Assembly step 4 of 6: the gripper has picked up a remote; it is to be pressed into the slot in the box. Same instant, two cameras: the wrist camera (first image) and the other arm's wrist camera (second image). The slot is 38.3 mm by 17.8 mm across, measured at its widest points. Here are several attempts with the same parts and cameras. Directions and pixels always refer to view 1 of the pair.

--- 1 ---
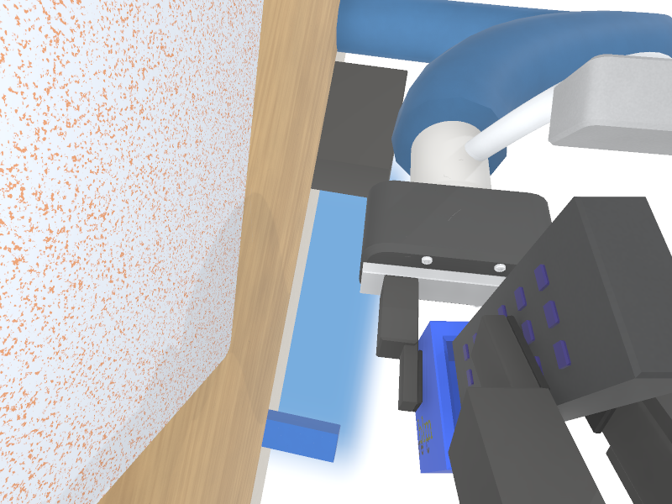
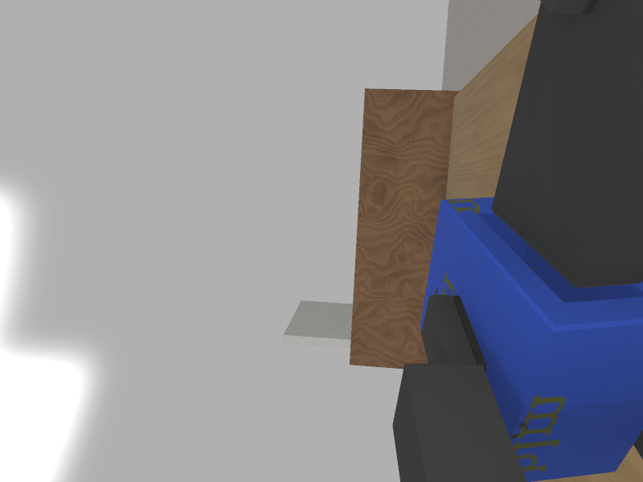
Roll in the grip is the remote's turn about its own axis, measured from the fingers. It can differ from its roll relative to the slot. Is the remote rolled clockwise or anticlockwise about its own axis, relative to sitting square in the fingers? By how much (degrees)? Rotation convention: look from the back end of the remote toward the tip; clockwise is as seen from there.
0 degrees
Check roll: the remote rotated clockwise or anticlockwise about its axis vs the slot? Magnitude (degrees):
0 degrees
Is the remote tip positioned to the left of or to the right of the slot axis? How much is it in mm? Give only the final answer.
0.3 mm left
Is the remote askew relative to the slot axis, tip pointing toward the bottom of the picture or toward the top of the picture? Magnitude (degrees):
0 degrees
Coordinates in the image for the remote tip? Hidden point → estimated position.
x=476, y=387

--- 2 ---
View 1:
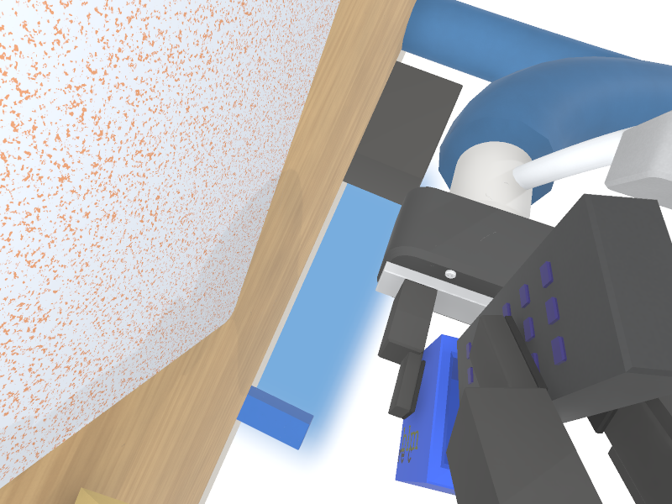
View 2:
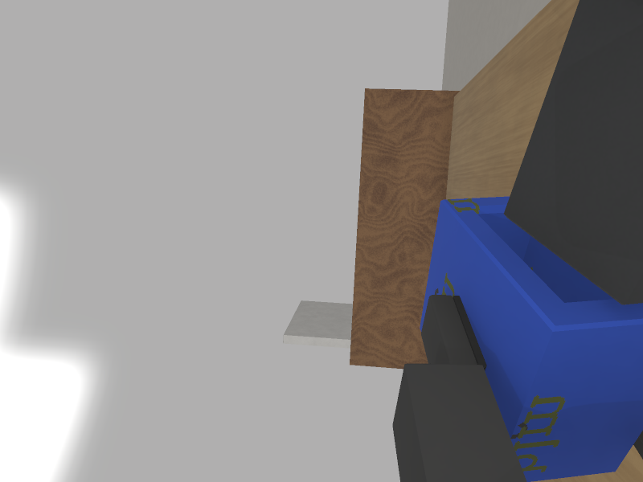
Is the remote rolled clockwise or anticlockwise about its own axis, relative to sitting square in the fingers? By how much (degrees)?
5 degrees clockwise
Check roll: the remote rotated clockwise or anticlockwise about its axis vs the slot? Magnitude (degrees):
7 degrees anticlockwise
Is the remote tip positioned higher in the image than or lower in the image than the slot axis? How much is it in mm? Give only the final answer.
7.3 mm higher
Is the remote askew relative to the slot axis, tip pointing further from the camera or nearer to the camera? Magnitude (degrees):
4 degrees further
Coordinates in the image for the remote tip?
x=476, y=388
